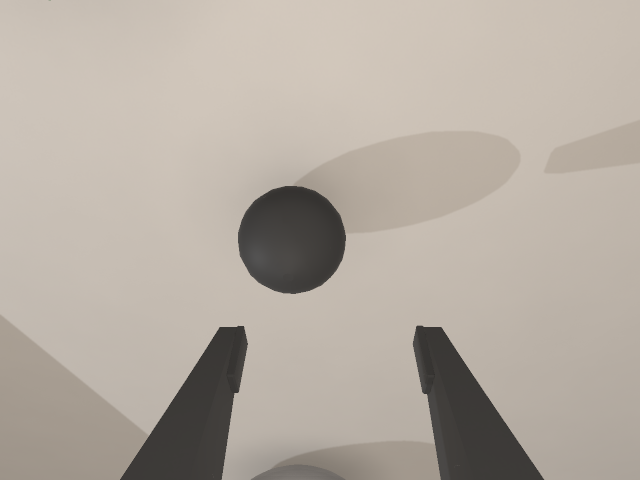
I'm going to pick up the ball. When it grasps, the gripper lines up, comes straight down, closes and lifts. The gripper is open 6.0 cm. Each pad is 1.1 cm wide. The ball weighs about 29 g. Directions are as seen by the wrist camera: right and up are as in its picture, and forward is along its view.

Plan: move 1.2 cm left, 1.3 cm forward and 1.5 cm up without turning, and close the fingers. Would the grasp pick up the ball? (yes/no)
no

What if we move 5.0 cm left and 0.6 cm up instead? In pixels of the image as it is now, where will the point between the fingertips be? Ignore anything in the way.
(189, 317)
